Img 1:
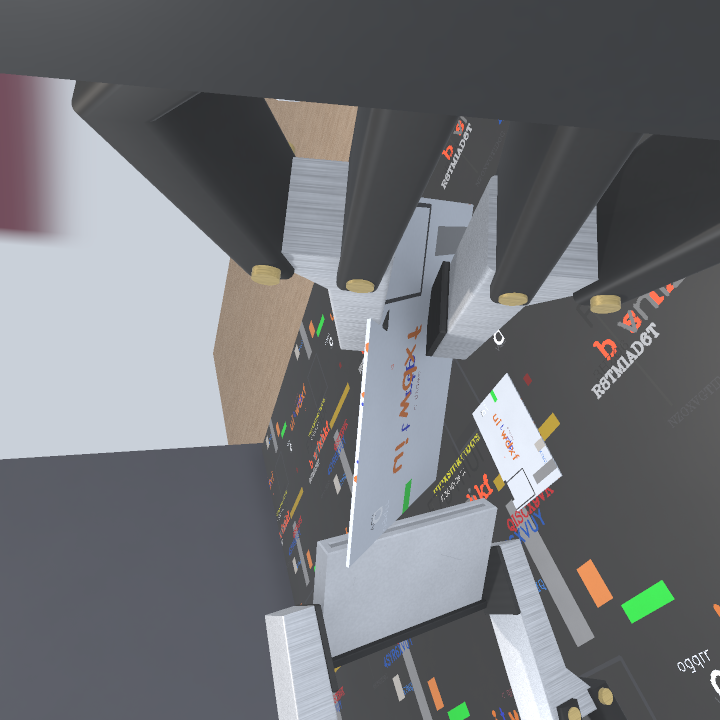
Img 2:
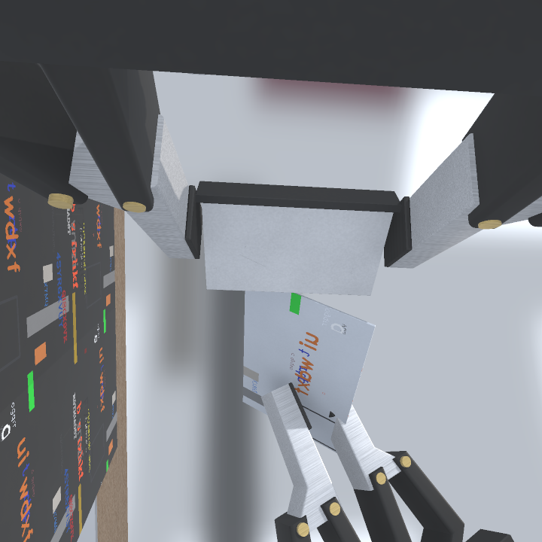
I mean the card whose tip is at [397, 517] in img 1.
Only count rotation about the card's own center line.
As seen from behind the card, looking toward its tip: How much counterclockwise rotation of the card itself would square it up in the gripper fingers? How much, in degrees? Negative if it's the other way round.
30

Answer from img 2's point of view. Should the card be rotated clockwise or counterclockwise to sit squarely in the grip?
Clockwise

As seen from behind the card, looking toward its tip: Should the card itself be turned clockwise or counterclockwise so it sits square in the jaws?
Counterclockwise

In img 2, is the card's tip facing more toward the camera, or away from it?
Toward

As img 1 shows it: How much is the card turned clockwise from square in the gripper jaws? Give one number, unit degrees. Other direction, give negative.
30
